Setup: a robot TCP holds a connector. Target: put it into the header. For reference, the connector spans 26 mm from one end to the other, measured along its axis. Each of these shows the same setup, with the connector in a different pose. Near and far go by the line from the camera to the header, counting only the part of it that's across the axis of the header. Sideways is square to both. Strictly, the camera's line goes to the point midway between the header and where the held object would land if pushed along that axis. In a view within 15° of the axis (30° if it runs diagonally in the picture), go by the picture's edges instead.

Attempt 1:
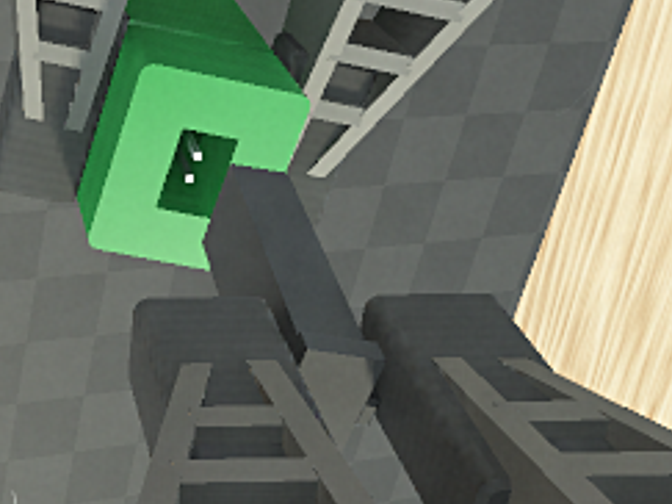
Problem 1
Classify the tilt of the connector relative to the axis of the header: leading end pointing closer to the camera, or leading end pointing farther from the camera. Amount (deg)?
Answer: closer, 4°
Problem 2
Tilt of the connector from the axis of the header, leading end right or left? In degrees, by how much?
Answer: right, 3°
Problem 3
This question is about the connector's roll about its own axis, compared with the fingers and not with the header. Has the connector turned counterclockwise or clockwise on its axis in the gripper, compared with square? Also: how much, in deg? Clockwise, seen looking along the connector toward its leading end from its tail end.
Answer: clockwise, 11°
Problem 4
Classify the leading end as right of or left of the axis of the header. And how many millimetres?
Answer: right, 2.4 mm
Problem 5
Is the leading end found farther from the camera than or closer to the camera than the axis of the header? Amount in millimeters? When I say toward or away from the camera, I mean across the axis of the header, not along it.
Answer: closer, 3.4 mm
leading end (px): [243, 206]
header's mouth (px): [196, 174]
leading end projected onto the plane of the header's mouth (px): [206, 135]
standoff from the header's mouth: 15.1 mm

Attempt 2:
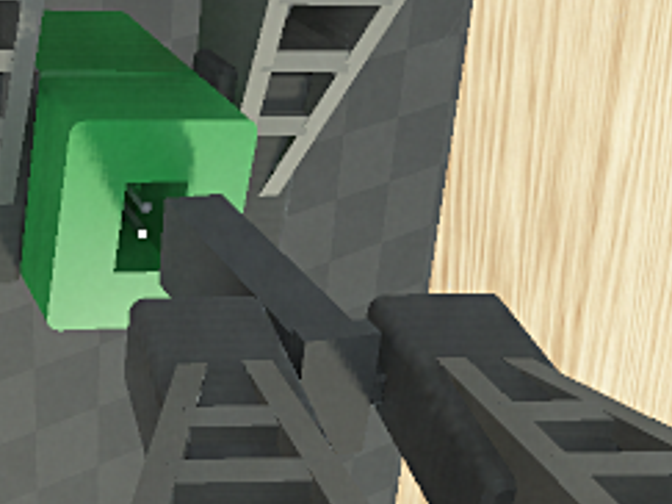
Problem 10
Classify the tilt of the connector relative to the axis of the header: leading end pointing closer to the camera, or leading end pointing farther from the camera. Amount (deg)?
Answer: 0°
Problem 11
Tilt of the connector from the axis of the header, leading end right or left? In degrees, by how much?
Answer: left, 1°
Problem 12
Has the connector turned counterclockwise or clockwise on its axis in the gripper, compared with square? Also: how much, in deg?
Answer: 0°
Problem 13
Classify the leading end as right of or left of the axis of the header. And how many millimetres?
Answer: right, 1.9 mm
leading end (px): [188, 237]
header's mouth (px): [150, 227]
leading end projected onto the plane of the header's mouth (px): [176, 224]
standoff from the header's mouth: 2.6 mm

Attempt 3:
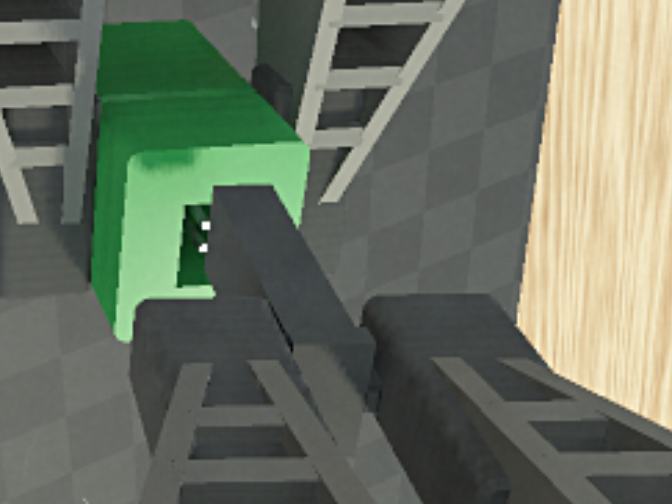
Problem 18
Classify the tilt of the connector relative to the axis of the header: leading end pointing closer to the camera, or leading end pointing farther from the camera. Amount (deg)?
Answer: farther, 5°
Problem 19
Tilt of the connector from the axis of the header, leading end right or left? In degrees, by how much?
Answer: right, 5°
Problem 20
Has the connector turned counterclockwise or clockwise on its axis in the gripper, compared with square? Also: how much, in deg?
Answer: 0°
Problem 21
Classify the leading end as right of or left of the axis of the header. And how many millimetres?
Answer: right, 2.9 mm
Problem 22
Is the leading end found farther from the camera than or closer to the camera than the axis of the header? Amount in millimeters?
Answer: closer, 4.7 mm
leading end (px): [236, 225]
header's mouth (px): [209, 245]
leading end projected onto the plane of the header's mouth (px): [211, 191]
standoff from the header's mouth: 6.4 mm

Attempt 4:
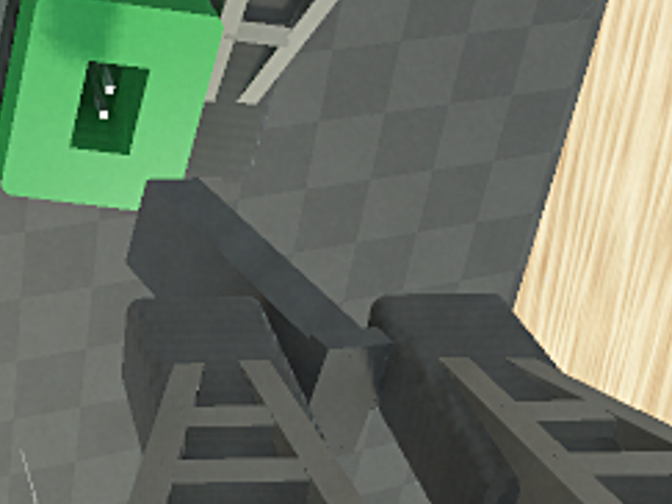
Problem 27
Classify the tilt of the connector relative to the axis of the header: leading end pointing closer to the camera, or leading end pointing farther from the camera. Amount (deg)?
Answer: closer, 9°
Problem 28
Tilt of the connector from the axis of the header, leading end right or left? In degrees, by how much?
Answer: left, 17°
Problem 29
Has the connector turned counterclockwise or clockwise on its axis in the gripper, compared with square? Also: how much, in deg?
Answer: clockwise, 9°
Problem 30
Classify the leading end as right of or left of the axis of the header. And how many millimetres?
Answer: right, 1.0 mm
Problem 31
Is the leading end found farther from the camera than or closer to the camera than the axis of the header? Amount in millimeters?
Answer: farther, 5.3 mm
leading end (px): [159, 219]
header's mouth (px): [109, 108]
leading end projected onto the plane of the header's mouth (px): [136, 154]
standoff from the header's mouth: 12.5 mm

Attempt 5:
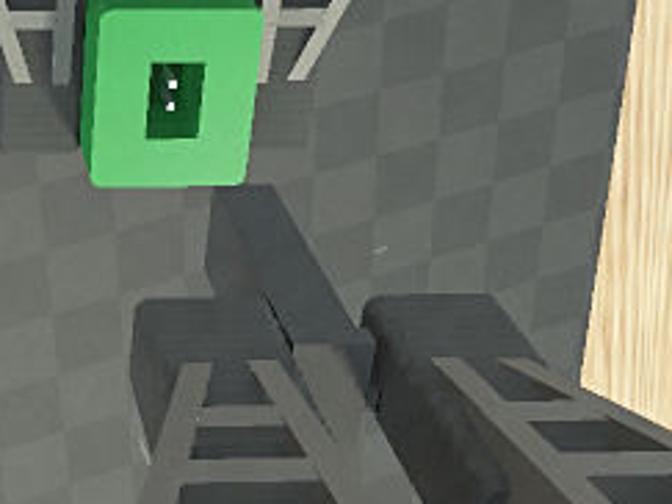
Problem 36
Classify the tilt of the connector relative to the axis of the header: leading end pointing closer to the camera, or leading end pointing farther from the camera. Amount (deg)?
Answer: 0°
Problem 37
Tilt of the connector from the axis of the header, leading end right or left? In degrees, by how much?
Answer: 0°
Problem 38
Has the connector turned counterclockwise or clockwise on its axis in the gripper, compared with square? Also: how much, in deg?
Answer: 0°
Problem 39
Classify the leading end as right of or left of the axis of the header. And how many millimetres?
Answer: 0.0 mm
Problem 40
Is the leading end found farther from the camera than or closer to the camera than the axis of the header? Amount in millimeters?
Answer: 0.0 mm
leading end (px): [236, 225]
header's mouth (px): [174, 101]
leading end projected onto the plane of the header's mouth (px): [174, 101]
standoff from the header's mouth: 28.3 mm

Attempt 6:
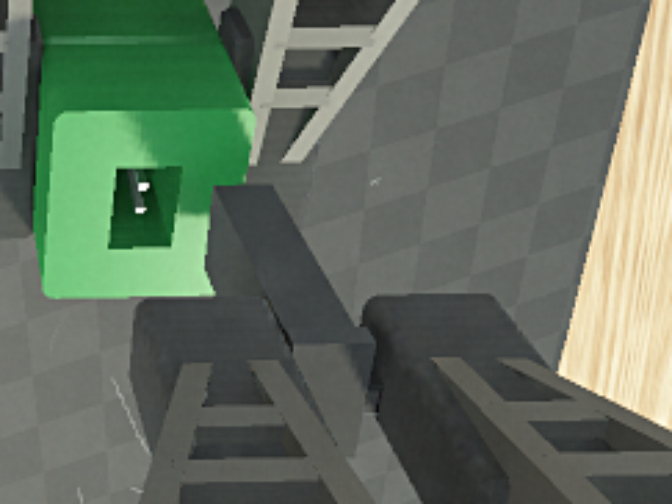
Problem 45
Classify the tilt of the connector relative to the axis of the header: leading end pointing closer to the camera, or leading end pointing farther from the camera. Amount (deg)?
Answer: farther, 9°
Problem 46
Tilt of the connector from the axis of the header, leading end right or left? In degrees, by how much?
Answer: left, 3°
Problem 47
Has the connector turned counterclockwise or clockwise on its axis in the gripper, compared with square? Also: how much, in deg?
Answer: 0°
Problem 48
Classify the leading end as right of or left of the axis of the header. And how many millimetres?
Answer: right, 7.0 mm
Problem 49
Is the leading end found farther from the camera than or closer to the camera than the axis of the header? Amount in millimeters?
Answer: farther, 2.8 mm
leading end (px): [236, 225]
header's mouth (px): [144, 208]
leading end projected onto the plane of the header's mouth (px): [230, 208]
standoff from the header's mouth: 2.5 mm
